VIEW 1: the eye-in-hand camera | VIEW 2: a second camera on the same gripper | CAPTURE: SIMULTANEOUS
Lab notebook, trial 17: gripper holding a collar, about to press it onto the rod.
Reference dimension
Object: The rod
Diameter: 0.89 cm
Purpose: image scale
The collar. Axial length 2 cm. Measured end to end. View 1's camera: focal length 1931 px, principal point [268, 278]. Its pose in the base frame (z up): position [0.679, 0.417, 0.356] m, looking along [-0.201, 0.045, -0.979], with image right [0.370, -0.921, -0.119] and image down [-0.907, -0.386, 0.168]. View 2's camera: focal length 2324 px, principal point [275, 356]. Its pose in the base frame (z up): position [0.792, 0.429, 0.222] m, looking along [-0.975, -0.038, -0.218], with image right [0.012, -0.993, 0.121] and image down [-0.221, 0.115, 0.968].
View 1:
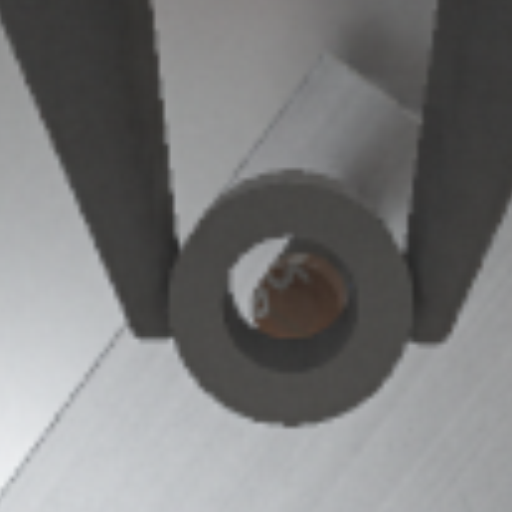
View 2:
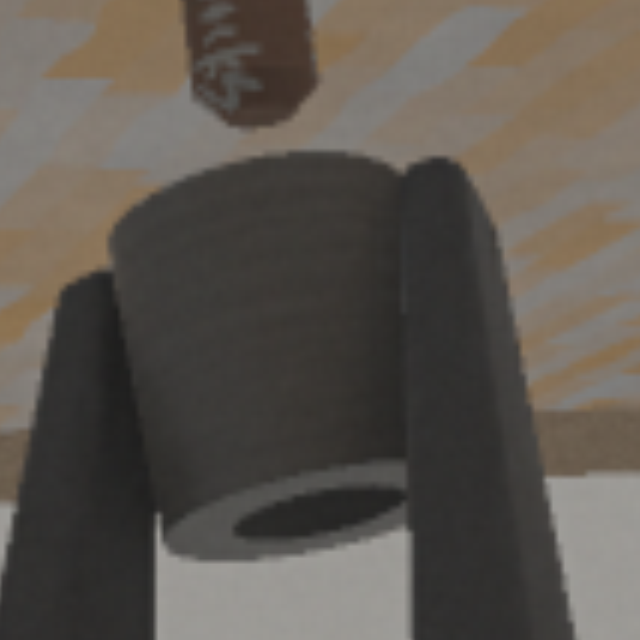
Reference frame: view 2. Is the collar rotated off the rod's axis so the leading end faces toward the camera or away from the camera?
away
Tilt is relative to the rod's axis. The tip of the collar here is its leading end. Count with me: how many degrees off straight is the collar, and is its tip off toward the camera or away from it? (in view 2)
5.4 degrees, away from the camera.
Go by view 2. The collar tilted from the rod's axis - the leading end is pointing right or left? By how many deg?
left, 4.5 degrees
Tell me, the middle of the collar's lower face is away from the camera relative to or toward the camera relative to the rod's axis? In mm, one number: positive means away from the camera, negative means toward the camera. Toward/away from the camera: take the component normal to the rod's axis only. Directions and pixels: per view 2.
-4.7
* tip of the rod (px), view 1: [293, 312]
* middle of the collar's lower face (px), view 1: [290, 278]
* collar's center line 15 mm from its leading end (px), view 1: [290, 297]
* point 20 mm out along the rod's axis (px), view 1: [268, 354]
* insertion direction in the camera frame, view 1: [0.12, -0.17, 0.98]
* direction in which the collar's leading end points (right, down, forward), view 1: [0.01, -0.11, 0.99]
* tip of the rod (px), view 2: [259, 116]
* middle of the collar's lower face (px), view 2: [257, 216]
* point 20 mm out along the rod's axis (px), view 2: [294, 401]
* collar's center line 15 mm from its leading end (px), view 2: [302, 431]
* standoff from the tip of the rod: 8.3 mm
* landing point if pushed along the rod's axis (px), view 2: [242, 96]
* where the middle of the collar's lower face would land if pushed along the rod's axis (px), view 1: [300, 264]
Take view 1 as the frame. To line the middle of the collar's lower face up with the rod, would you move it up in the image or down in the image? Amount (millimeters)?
down, 4.7 mm
